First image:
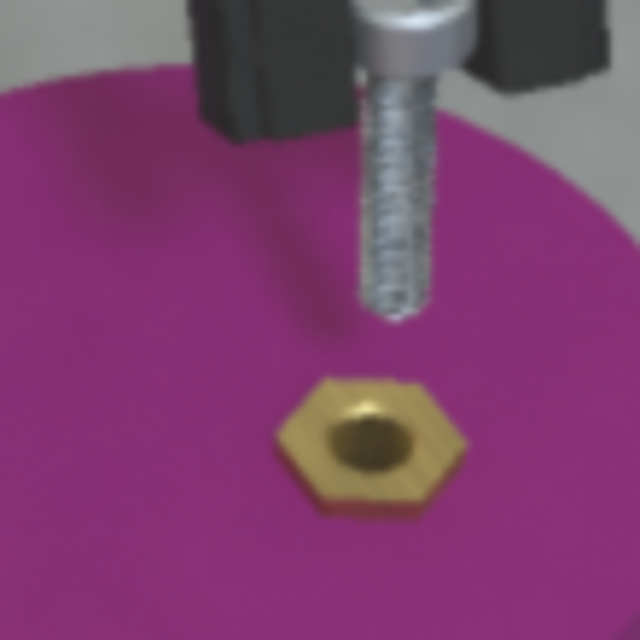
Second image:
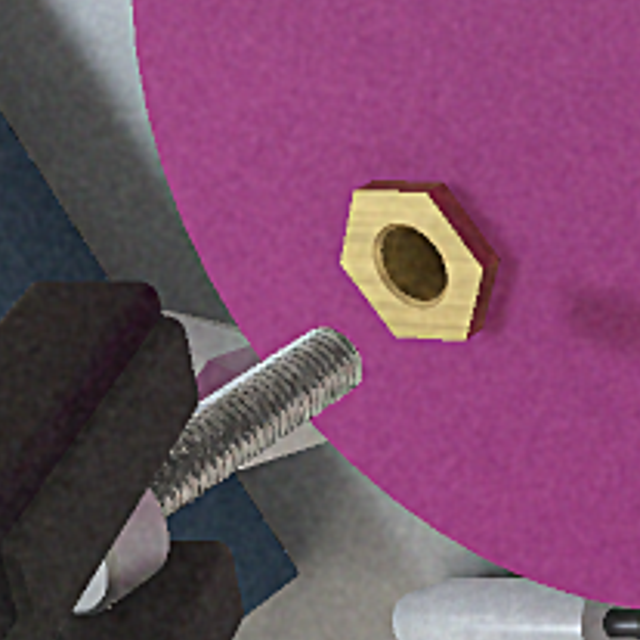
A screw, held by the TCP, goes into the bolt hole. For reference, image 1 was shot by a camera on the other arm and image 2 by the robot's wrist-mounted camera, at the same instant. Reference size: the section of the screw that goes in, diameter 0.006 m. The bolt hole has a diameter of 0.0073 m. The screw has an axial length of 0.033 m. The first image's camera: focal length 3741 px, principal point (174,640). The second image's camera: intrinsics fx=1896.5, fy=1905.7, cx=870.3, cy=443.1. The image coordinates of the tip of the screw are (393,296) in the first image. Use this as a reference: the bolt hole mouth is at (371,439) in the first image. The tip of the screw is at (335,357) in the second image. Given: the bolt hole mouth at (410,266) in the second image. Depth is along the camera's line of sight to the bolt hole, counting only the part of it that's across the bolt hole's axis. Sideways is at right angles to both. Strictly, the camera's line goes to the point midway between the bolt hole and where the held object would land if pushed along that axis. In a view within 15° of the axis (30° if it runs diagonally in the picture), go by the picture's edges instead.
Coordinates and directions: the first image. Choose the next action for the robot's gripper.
Swing the screw's rear end 2 deg to the right, pivoting on its tip. Shift the screw 1 mm to the left and 3 mm nearer to the camera. Then slide it straight in.
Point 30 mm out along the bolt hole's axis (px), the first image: (395,175)
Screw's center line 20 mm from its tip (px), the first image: (400,106)
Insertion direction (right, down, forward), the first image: [-0.03, 0.67, 0.75]
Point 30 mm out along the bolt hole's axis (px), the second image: (171,416)
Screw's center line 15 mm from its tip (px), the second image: (216,436)
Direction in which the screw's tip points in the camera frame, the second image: [0.39, -0.45, 0.80]
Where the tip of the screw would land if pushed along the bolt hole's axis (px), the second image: (436,291)
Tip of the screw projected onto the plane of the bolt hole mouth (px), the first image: (382,414)
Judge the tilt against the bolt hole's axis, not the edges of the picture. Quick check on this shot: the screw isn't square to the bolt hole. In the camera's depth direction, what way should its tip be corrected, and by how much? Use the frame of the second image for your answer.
Toward the camera, 3°
